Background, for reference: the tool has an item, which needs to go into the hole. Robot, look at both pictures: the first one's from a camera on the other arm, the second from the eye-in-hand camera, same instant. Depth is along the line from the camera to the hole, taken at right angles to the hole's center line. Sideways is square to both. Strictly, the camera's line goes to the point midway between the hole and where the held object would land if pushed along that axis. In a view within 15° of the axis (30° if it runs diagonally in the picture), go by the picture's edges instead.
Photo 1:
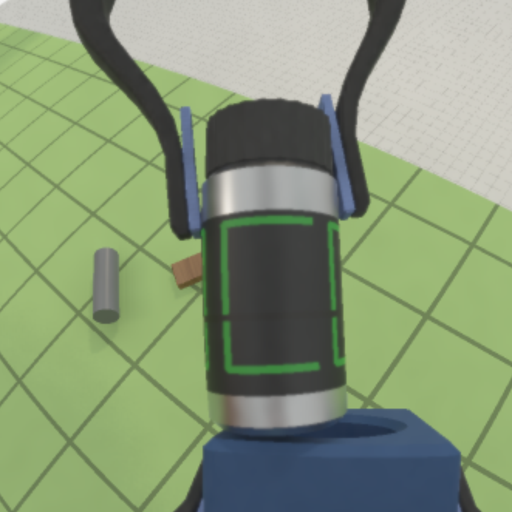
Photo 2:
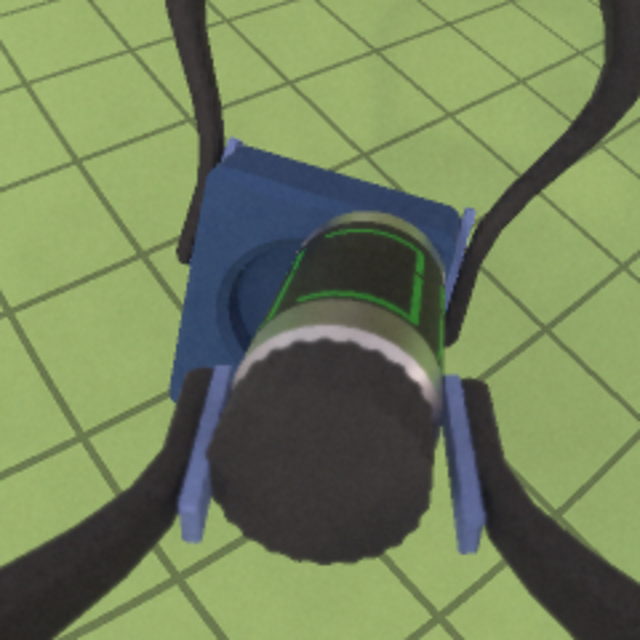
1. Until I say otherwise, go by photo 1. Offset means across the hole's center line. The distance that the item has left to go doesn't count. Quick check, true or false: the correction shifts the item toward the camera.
False
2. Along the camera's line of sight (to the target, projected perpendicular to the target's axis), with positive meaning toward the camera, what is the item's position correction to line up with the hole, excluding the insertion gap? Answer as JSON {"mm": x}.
{"mm": -14.3}
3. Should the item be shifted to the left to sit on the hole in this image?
No
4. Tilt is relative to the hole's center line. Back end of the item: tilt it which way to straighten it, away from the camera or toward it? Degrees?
Away from the camera, 3.6°
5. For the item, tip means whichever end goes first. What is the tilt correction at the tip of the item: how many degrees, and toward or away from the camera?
3.6° toward the camera
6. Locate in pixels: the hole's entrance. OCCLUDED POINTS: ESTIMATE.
(327, 423)
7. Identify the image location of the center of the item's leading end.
(278, 421)
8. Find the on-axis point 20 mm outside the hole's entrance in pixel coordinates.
(329, 338)
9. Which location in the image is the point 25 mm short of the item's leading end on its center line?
(272, 298)
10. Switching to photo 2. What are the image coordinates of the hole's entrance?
(305, 325)
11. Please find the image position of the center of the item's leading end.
(369, 280)
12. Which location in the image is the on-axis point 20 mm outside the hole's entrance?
(276, 378)
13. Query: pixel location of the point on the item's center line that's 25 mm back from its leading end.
(353, 341)
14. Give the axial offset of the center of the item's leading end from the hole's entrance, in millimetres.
2.4 mm
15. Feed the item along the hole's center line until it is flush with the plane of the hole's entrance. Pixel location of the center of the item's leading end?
(371, 274)
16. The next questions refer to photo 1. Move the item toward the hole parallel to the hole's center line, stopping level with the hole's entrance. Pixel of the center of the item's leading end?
(278, 433)
